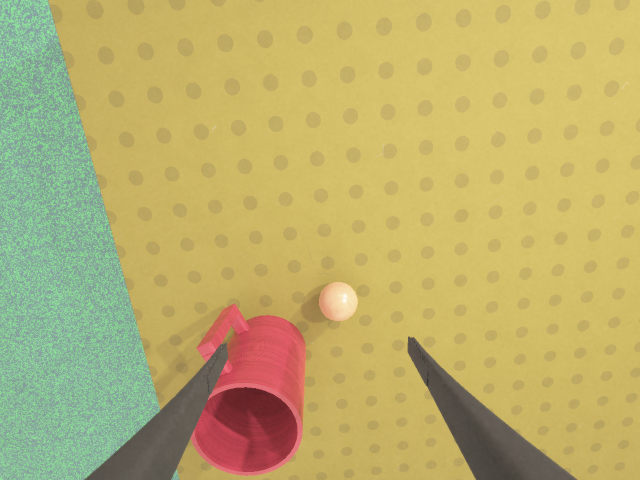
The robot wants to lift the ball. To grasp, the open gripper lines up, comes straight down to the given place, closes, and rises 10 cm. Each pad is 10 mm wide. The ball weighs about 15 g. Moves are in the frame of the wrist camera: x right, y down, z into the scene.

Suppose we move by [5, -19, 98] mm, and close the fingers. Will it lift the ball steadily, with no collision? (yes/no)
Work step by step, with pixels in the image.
Open fingertips: [269, 286] and [379, 283]
Their height above the table: 20 mm
Way in: clear.
The fingers overlap it by 10 mm from their tips.
They only catch its edge, so the first finger pushes it aside.
Answer: no

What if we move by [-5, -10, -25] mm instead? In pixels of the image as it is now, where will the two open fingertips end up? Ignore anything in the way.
[200, 349] and [414, 342]

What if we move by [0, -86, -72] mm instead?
[146, 159] and [482, 152]

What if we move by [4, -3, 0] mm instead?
[235, 344] and [414, 338]

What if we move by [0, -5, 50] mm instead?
[250, 315] and [386, 311]

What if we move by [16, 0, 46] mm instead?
[271, 324] and [409, 320]

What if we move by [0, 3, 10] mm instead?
[233, 348] and [402, 343]

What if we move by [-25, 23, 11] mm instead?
[193, 381] and [361, 375]

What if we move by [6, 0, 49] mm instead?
[258, 323] and [394, 318]
